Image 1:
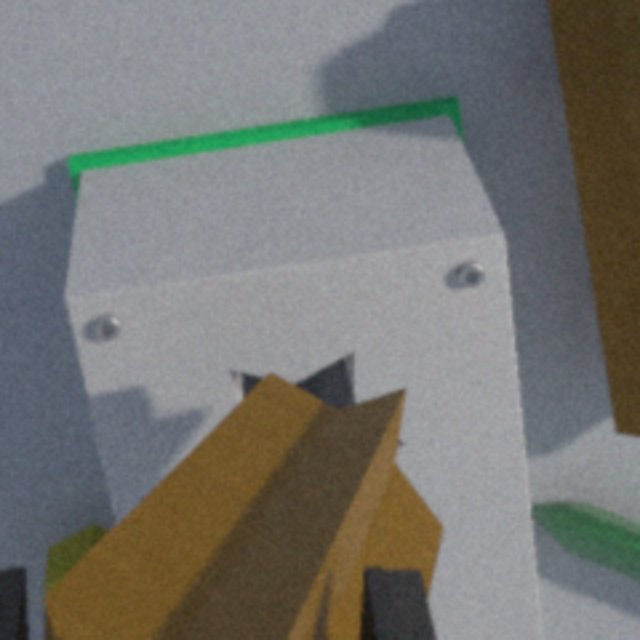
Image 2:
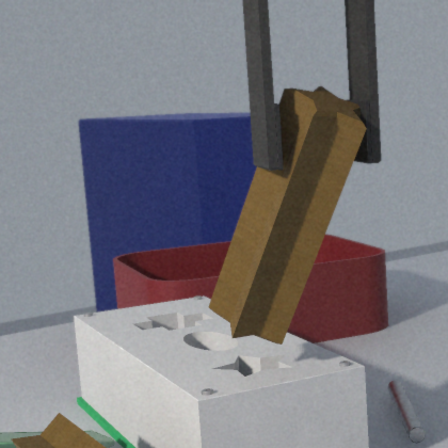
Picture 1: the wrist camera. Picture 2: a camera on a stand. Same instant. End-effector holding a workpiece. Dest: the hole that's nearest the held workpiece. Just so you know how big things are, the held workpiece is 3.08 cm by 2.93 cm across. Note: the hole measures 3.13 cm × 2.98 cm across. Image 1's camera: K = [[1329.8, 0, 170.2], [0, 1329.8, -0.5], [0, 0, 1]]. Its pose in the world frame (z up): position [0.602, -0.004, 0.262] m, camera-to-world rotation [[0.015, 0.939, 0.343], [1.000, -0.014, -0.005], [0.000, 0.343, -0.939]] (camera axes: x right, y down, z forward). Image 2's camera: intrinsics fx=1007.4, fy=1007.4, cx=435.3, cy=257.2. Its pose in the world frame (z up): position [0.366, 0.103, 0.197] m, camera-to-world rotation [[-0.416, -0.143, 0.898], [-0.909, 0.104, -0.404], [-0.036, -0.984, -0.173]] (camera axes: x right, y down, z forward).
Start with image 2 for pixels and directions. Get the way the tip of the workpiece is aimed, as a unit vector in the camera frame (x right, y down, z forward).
[-0.37, 0.83, 0.41]
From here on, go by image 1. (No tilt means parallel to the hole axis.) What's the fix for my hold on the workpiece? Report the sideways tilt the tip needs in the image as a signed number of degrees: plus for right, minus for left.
-11°
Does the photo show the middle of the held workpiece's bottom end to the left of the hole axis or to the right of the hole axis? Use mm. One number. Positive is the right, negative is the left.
+3.7
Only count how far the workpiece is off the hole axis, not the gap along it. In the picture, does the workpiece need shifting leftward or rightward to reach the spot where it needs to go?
It needs shifting leftward.
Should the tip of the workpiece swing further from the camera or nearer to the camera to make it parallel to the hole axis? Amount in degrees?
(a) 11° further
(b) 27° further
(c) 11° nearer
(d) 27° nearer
d
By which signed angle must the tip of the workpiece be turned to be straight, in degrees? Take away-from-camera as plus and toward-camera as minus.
-27°
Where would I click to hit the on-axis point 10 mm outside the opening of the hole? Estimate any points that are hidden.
(308, 475)
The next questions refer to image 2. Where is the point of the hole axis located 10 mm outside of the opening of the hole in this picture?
(253, 338)
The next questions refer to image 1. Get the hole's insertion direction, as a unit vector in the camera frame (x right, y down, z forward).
[0.00, -0.34, 0.94]
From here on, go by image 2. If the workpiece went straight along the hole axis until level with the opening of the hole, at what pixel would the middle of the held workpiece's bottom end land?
(252, 369)
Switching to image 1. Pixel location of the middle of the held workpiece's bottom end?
(334, 472)
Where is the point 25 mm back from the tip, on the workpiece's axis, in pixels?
(304, 527)
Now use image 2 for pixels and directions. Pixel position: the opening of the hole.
(254, 364)
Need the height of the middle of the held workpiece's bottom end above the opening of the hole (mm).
18.1
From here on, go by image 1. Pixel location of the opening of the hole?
(302, 432)
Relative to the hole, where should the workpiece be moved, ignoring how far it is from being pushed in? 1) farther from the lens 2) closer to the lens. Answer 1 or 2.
1
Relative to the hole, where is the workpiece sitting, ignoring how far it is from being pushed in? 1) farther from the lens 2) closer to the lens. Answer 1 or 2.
2
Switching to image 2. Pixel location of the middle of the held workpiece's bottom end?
(249, 323)
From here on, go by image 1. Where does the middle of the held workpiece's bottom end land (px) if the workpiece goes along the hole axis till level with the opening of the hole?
(320, 392)
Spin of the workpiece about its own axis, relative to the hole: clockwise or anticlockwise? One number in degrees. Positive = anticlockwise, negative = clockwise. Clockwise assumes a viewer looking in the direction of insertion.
-10
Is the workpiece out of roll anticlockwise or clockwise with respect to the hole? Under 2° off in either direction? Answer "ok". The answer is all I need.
Clockwise
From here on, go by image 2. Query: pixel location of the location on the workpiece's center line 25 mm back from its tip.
(270, 267)
